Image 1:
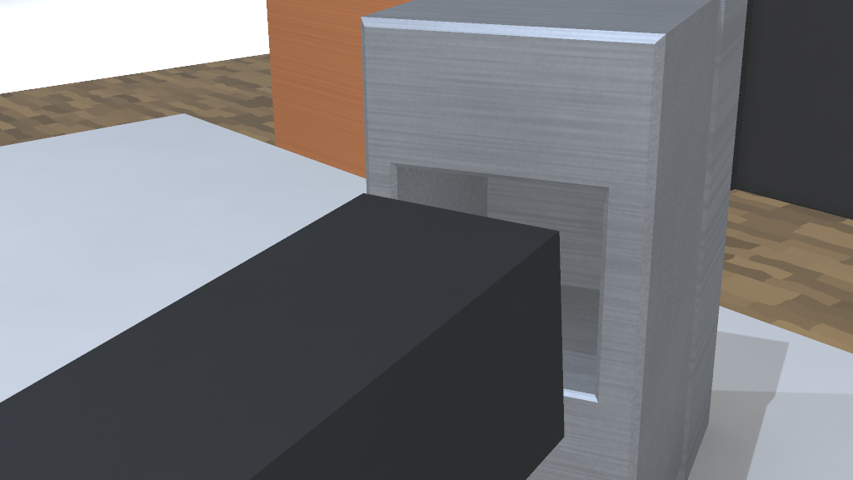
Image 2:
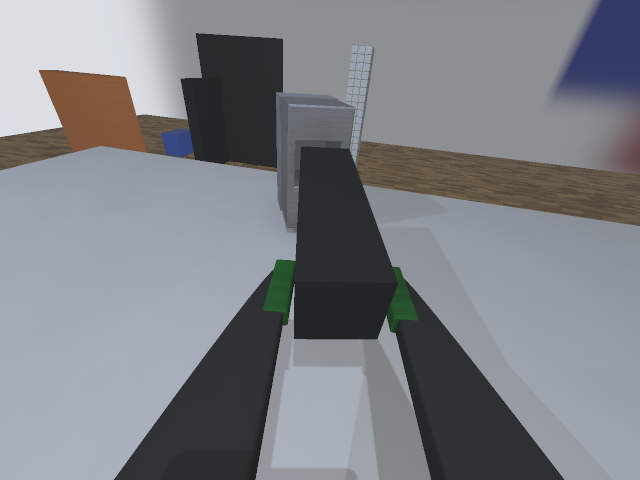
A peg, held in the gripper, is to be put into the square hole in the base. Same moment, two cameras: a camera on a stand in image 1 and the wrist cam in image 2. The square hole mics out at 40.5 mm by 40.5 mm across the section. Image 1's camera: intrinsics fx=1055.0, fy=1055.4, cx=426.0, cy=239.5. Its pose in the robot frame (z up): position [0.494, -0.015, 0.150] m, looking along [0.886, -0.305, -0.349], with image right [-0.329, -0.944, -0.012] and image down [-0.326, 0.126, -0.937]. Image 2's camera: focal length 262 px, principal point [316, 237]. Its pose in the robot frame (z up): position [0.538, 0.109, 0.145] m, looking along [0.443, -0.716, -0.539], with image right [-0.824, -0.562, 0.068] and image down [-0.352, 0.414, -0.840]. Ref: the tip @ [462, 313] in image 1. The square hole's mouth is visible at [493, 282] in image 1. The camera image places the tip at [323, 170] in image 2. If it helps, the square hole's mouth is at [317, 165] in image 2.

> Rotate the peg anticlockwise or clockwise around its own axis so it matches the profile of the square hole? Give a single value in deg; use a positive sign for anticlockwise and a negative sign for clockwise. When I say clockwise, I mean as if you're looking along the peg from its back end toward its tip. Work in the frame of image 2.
-1

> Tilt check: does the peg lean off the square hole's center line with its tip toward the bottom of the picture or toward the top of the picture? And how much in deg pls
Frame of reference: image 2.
5° up

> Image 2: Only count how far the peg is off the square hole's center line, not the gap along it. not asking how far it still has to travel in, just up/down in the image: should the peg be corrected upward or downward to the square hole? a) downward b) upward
a
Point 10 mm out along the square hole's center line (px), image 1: [474, 301]
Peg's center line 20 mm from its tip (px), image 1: [395, 367]
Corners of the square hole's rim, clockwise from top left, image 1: [394, 168], [603, 192], [593, 396], [399, 359]
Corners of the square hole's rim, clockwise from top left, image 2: [296, 141], [341, 142], [336, 185], [294, 186]
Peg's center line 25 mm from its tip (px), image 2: [325, 184]
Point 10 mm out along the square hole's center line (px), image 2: [320, 168]
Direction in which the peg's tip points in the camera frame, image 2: [-0.03, -0.62, 0.78]
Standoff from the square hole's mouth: 17.6 mm
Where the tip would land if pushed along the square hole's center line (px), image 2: [318, 163]
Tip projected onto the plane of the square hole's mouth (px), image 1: [497, 277]

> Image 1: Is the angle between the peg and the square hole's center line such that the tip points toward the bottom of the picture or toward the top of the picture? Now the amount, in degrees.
6° up

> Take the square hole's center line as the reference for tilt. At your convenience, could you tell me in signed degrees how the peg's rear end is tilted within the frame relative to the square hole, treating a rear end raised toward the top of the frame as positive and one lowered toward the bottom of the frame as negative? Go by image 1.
-6°
